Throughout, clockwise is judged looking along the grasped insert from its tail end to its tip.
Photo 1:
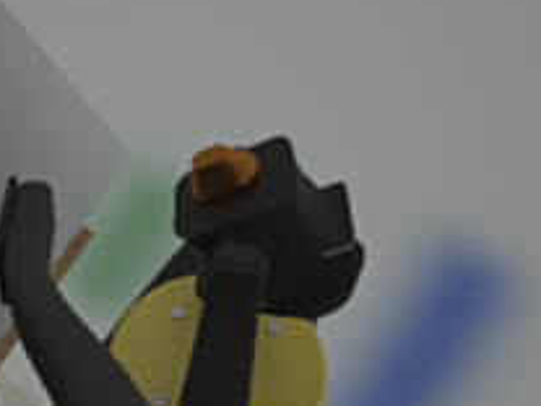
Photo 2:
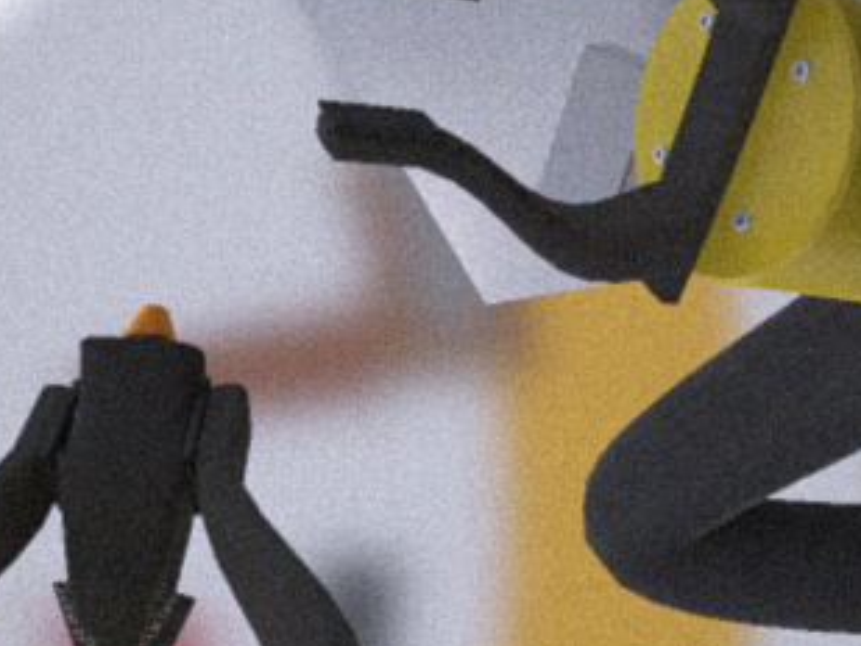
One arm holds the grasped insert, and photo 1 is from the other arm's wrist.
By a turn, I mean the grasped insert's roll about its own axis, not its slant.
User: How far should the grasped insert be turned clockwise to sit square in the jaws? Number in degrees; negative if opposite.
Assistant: -9
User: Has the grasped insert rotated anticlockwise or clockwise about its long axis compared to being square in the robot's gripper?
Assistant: clockwise
